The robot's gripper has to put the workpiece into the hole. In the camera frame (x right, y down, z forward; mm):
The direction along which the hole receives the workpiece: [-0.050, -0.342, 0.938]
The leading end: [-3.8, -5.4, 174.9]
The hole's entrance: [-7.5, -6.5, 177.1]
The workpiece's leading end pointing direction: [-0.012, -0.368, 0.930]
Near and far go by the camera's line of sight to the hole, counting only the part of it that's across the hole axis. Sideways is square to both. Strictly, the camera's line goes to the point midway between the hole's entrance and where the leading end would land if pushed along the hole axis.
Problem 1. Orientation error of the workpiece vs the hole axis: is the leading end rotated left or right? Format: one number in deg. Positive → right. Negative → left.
2

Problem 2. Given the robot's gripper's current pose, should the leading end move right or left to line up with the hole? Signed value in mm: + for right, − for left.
-4

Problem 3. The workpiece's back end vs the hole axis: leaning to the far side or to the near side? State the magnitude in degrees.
1° to the far side

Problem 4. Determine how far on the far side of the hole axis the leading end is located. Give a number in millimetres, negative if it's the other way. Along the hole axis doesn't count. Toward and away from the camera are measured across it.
0
